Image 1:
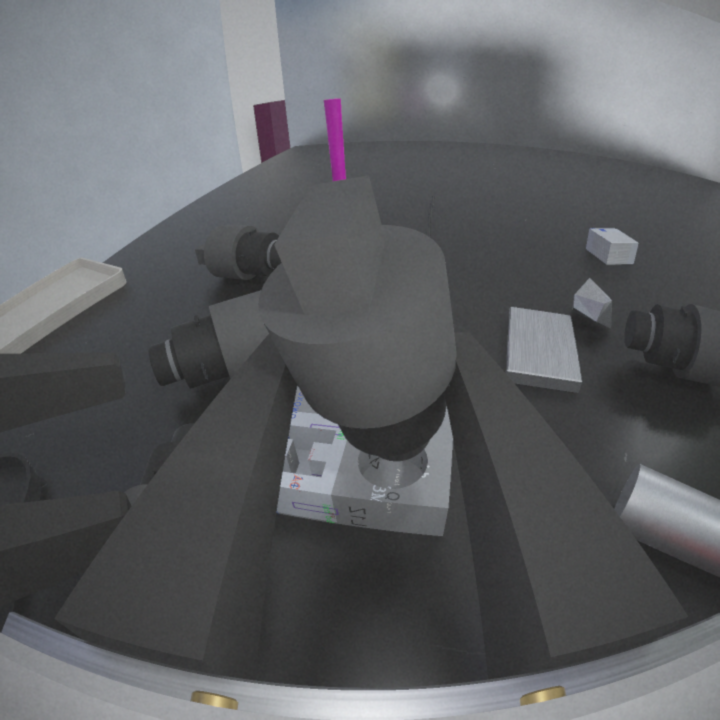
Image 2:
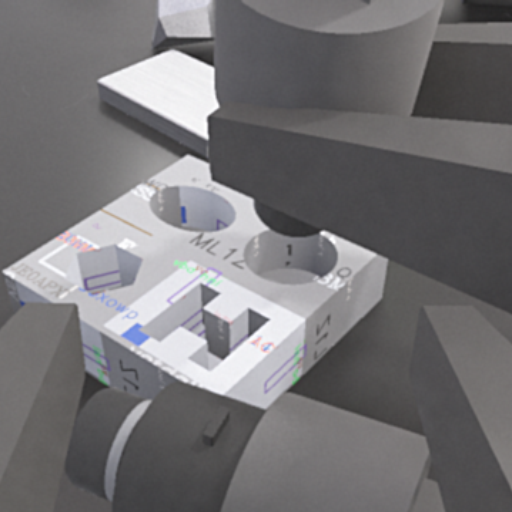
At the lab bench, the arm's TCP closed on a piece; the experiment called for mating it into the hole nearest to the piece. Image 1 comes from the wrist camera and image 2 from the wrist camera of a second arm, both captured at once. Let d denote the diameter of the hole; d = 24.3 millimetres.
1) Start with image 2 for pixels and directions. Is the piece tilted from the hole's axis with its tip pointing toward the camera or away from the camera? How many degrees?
Away, 13°
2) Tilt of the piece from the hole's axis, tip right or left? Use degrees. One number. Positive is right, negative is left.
-4
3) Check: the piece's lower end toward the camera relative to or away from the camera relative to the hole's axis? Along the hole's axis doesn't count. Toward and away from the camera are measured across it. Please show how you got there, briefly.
Image 2: tip at (295,206), hole at (290,254)
Image 1: tip at (399,433), hole at (392,460)
Let g be the gap along the axis, d the offset away from image 2's camera, and s the offset to the right in image 2
s ≈ 0.7 mm
In image 2 it looks 11.8 mm out along the axis: 0.79 g + 0.61 d = 11.8
In image 1 it looks 2.3 mm across the axis (right is positive): 0.9 d + 0.43 s = 2.3
Solving: g = 13.2 mm, d = 2.2 mm
Answer: Away
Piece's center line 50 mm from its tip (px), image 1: (362,319)
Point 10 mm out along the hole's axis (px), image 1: (392,441)
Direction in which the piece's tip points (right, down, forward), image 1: [0.24, 0.67, 0.71]
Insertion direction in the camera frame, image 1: [0.07, 0.79, 0.61]
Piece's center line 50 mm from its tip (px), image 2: (323,25)
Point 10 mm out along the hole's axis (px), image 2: (292,222)
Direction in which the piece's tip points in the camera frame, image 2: [-0.03, 0.52, 0.85]
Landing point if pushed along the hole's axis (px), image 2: (293,249)
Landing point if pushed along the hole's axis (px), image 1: (399,459)
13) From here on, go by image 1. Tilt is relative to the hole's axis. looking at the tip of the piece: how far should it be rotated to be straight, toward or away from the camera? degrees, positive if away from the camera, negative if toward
-9°
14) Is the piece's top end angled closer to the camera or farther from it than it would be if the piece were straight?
It's angled closer to the camera.
